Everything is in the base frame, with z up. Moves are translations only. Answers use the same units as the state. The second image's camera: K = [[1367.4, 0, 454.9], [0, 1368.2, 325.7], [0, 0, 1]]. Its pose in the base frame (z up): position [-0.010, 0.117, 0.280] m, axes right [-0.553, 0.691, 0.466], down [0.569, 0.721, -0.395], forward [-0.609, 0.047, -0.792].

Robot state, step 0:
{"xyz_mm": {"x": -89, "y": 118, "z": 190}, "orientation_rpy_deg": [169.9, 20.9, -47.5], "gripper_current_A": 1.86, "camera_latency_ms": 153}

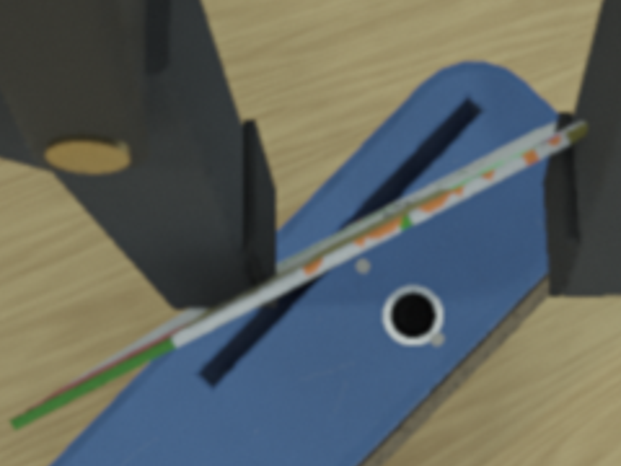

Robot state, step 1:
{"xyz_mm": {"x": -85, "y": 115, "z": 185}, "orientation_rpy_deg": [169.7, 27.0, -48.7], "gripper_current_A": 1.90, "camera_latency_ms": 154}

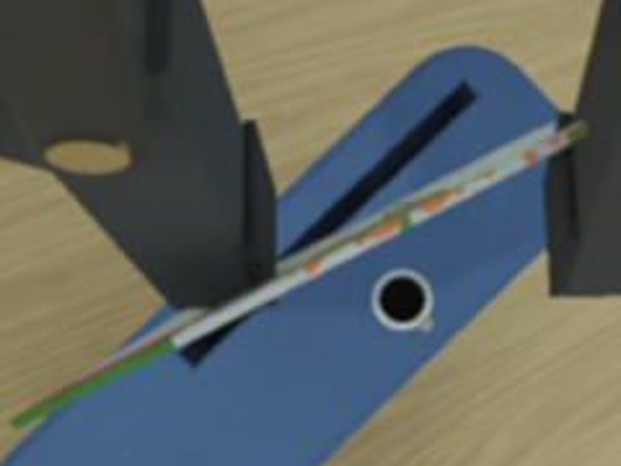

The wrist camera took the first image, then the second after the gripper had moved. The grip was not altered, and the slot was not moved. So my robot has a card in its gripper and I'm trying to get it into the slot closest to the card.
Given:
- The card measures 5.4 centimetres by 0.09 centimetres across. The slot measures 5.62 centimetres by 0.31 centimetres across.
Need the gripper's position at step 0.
{"x": -89, "y": 118, "z": 190}

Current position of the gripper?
{"x": -85, "y": 115, "z": 185}

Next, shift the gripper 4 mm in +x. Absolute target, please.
{"x": -81, "y": 115, "z": 185}

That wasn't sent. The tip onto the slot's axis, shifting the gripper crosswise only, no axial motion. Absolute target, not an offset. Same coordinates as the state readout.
{"x": -83, "y": 111, "z": 184}
